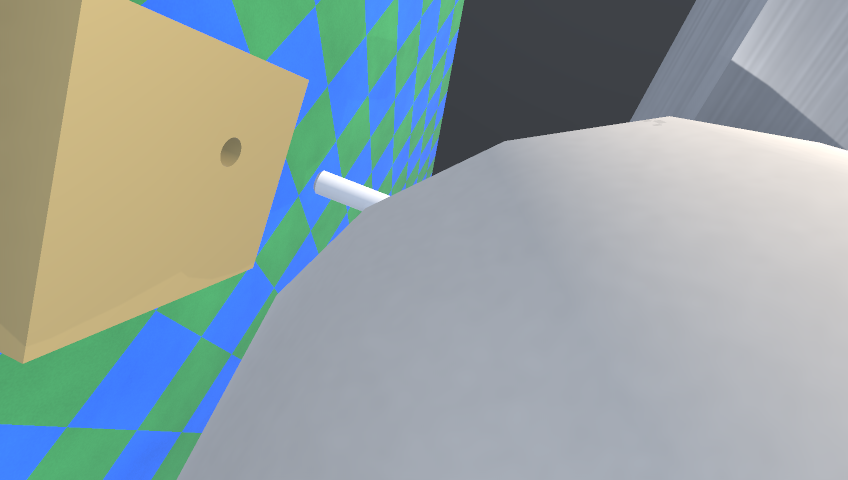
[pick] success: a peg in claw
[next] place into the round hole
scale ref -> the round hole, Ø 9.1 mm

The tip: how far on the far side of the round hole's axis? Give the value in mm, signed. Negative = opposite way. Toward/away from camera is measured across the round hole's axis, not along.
6
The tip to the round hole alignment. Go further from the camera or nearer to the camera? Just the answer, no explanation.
Nearer
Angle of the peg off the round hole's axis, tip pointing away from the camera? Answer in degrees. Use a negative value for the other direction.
-5
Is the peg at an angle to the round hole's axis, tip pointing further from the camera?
No
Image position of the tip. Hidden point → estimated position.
[317, 181]
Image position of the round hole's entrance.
[231, 152]
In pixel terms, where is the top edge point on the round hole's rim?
[237, 138]
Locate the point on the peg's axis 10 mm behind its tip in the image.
[348, 193]
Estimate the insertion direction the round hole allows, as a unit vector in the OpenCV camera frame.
[-0.91, -0.39, 0.10]
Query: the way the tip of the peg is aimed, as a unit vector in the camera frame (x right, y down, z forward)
[-0.93, -0.36, 0.00]
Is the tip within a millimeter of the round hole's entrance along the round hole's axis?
No
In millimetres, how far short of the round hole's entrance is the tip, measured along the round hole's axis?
25 mm
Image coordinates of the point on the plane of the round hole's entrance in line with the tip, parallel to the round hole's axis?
[244, 149]
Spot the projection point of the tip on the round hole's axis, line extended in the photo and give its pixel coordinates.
[307, 185]
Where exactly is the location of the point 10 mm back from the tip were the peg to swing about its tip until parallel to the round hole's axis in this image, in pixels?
[347, 193]
